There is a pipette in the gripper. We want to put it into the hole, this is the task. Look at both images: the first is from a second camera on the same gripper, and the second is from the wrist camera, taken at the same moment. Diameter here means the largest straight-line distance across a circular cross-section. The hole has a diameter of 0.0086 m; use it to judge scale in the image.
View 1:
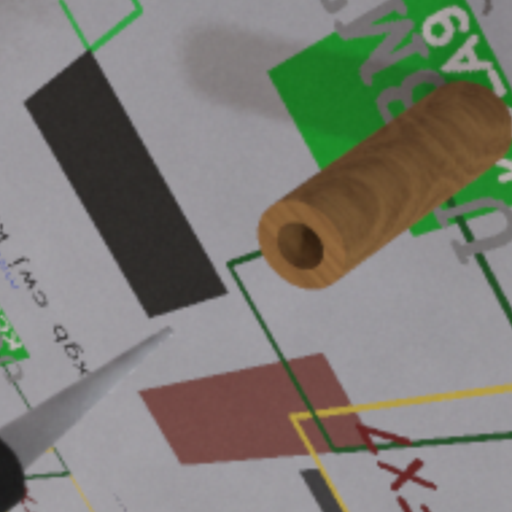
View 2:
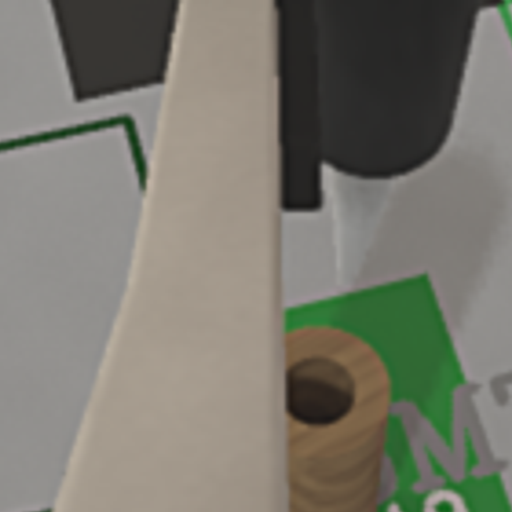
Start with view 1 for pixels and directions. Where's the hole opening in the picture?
[299, 246]
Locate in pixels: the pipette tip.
[169, 330]
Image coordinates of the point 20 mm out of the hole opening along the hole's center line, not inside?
[210, 310]
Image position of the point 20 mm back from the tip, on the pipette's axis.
[79, 398]
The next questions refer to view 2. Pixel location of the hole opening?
[317, 391]
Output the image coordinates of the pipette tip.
[346, 281]
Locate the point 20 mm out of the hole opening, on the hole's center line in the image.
[321, 311]
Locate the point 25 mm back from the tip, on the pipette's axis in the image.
[362, 174]
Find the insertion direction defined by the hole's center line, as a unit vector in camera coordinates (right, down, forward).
[0.00, 0.67, 0.74]
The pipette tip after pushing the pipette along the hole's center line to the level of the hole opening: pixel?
[338, 403]
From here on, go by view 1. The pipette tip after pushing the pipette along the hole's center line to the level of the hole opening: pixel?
[304, 233]
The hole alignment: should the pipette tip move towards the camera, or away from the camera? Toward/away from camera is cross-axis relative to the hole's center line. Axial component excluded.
Away
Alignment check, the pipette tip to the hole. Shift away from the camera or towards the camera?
Away
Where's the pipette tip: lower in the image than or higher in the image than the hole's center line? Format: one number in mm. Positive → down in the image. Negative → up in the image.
-1
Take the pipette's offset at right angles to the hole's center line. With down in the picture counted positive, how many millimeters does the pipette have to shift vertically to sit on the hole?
1 mm
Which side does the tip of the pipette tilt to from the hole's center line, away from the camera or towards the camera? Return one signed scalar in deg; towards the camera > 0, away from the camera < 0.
-5
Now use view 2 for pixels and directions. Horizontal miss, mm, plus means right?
2 mm
